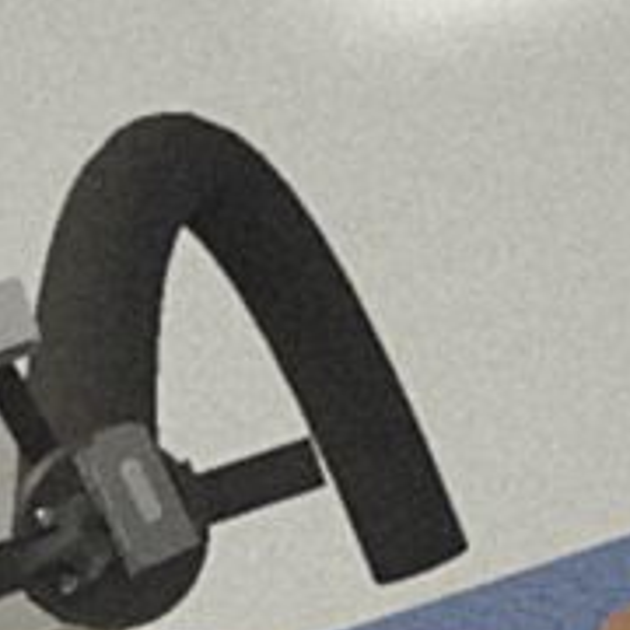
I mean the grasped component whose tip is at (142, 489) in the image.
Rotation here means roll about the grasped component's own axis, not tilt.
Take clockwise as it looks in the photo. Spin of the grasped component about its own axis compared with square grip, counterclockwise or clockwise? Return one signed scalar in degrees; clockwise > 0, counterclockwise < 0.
-6.5

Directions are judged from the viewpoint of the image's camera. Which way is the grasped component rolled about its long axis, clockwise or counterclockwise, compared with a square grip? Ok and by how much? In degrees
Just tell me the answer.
Counterclockwise, 6.5°
